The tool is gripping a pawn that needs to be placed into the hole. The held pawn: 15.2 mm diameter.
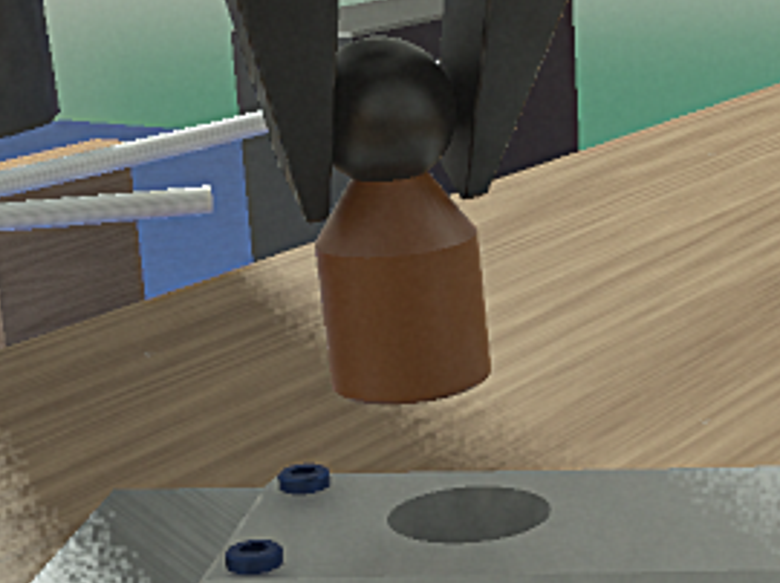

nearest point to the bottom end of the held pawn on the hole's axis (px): [461, 386]
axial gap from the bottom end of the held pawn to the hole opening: 13 mm
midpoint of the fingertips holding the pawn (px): [383, 186]
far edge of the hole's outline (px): [466, 487]
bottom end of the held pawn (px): [412, 381]

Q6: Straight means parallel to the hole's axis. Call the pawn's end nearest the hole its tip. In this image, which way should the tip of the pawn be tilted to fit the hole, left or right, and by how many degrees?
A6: Left, 2 degrees

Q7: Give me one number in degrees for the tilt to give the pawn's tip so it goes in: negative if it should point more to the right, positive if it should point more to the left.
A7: +2°
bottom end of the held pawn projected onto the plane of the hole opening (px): [421, 507]
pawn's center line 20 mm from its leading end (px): [389, 177]
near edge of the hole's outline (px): [472, 542]
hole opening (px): [469, 513]

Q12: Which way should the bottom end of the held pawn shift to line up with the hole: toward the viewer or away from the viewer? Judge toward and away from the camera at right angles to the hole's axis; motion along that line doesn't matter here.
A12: toward

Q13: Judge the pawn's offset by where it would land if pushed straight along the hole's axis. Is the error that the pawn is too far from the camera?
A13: Yes

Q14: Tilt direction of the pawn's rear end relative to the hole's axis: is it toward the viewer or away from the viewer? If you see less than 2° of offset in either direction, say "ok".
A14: ok
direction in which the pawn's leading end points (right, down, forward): [0.05, 0.95, 0.32]
